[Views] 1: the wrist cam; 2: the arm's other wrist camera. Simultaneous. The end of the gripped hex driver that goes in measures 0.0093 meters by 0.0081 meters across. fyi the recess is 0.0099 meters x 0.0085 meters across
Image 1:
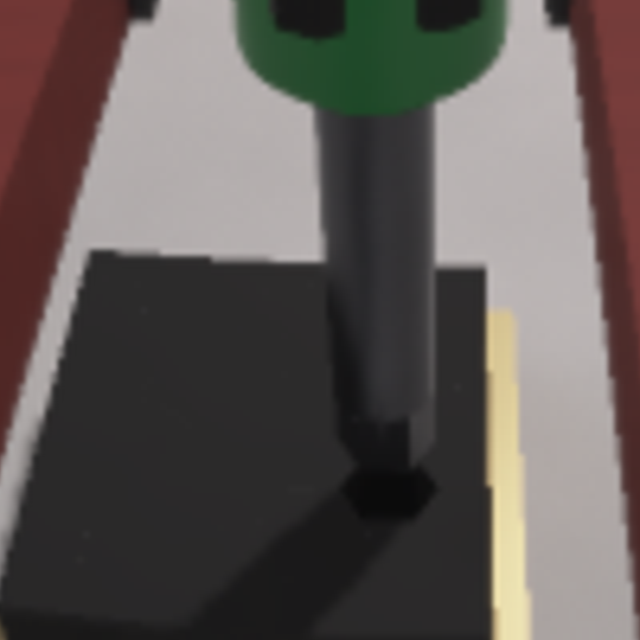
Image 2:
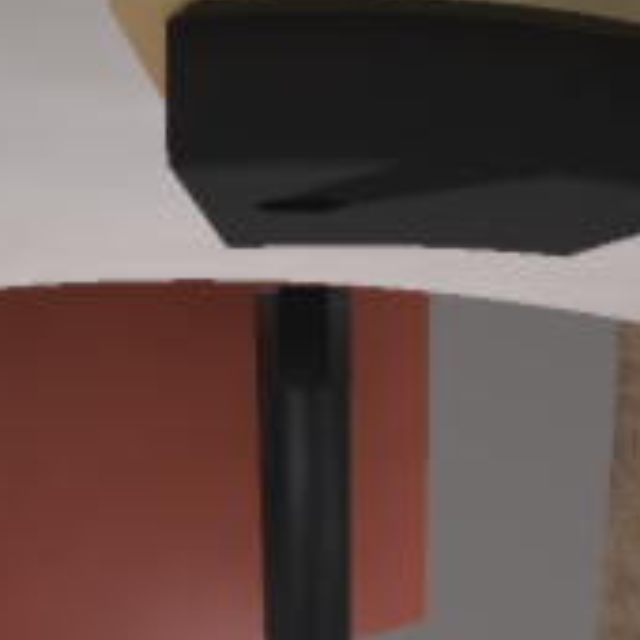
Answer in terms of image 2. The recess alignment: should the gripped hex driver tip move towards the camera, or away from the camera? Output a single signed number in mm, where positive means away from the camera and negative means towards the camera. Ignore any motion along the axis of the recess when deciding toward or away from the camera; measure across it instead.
0.0
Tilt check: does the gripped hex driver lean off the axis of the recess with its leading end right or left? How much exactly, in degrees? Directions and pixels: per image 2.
0°
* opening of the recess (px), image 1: (389, 488)
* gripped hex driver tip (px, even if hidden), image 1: (386, 442)
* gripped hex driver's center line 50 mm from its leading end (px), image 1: (372, 64)
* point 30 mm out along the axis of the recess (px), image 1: (381, 305)
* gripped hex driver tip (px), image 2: (302, 288)
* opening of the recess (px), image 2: (301, 205)
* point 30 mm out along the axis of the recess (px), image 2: (305, 499)
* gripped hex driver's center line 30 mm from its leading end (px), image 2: (307, 579)
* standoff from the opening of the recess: 8.5 mm
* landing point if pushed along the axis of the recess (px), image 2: (301, 205)
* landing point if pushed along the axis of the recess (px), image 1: (388, 488)
